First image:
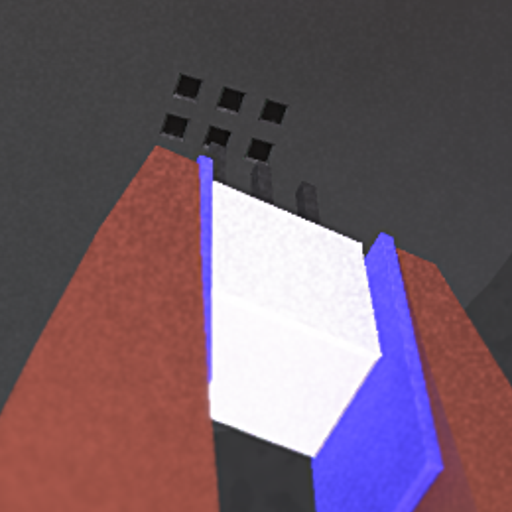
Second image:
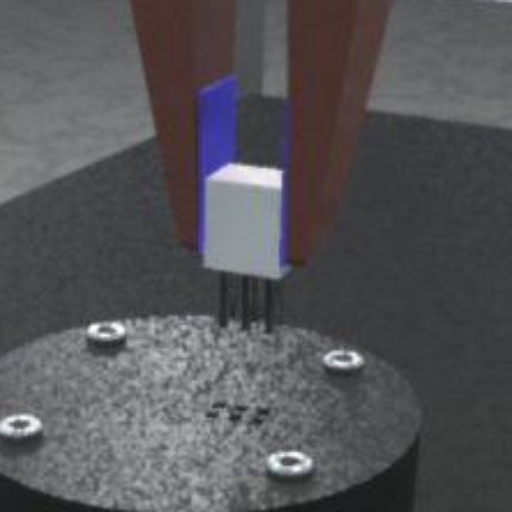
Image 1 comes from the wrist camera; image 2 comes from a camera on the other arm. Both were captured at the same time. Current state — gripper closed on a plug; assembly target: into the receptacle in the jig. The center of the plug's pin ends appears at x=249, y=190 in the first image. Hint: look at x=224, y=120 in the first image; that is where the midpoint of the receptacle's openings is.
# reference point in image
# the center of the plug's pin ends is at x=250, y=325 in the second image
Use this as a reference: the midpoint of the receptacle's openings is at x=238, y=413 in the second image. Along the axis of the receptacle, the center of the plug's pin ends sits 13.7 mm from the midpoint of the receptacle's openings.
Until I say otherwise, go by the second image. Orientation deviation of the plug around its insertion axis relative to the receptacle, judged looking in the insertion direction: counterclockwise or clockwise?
clockwise
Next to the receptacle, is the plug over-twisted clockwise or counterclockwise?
clockwise
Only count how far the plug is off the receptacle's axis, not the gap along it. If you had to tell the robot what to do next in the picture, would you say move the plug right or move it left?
I'd say move it left.
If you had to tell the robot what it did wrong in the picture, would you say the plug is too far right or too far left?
I'd say it's too far right.
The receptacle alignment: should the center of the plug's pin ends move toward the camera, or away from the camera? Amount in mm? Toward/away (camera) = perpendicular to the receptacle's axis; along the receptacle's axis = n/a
Toward, 1 mm
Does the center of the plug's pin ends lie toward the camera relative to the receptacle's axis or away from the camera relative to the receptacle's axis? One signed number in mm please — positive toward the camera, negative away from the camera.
-1
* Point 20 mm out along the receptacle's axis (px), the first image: x=226, y=248
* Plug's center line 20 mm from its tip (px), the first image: x=256, y=351
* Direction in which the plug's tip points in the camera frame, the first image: [-0.05, -0.49, 0.87]
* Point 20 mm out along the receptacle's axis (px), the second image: x=240, y=287
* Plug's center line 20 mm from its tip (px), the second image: x=254, y=192
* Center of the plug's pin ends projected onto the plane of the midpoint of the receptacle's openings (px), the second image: x=248, y=410
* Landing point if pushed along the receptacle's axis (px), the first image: x=245, y=108
